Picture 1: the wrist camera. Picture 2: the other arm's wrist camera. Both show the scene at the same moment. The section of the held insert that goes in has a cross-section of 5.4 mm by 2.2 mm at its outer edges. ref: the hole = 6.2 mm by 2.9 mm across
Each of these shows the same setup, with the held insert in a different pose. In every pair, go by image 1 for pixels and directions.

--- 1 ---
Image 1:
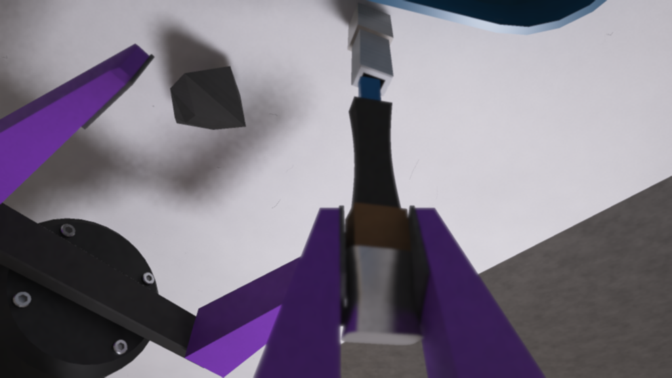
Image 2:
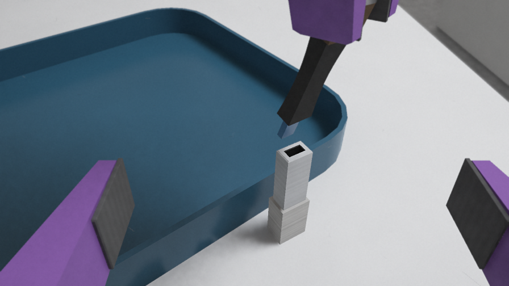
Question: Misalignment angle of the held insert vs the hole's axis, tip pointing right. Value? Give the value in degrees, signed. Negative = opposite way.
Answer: 0
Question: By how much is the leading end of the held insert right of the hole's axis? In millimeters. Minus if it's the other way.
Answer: -1
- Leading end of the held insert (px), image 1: (368, 80)
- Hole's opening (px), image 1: (372, 81)
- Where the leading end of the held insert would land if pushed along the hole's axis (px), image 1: (368, 69)

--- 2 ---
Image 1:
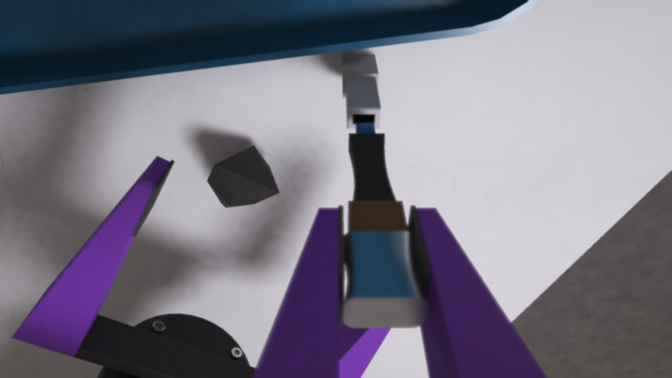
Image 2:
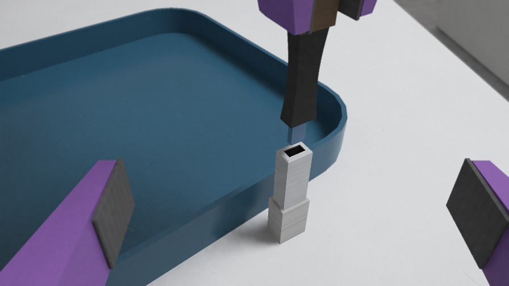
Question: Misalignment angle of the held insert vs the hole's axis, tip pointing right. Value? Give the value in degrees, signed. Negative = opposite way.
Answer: 0
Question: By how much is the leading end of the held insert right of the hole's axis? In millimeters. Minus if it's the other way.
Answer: 0
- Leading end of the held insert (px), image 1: (364, 126)
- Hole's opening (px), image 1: (363, 119)
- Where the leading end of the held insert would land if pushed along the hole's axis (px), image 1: (363, 119)

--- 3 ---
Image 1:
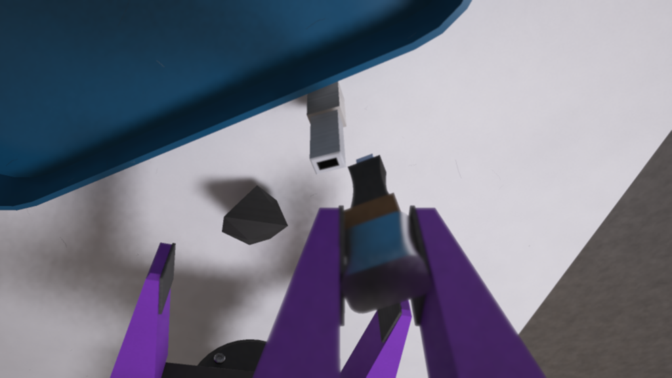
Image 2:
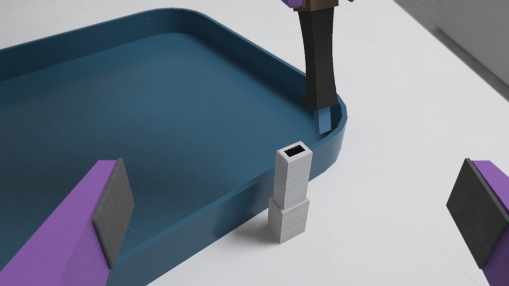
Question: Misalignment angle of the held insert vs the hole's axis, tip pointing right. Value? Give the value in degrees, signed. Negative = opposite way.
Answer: 1
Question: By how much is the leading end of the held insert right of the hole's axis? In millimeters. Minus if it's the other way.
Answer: 12
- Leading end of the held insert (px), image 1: (365, 159)
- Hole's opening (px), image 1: (327, 163)
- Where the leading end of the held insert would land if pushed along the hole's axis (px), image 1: (364, 153)
